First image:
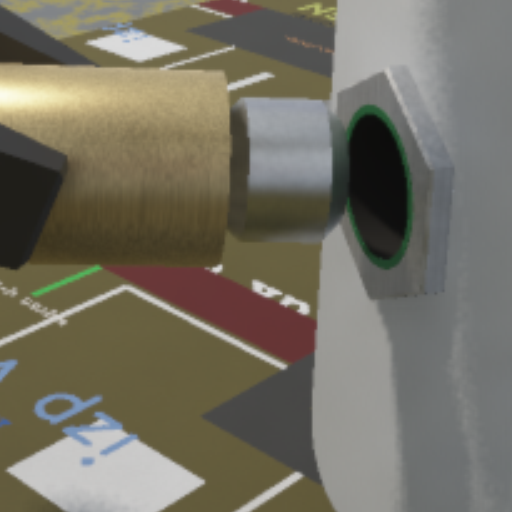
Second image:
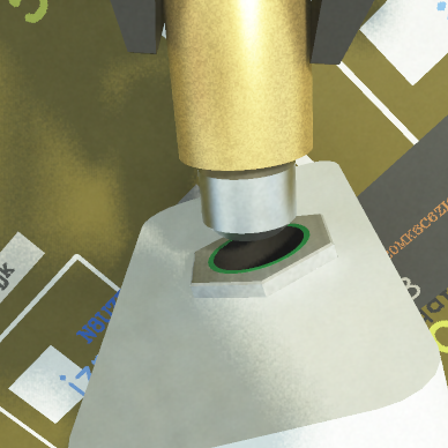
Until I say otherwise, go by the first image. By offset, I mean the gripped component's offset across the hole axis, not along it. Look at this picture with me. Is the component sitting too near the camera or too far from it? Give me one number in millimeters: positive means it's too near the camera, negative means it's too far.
+1.1 mm
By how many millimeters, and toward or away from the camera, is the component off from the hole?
1.1 mm toward the camera.
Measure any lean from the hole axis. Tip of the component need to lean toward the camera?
No
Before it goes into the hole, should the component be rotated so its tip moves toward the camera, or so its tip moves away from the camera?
It should be rotated so its tip moves away from the camera.
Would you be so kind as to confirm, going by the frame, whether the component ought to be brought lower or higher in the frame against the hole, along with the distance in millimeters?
Lower, 2.1 mm
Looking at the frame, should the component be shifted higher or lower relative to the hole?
Lower
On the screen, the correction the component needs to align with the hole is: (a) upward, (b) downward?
(b) downward
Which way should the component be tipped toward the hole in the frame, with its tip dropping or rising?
rising
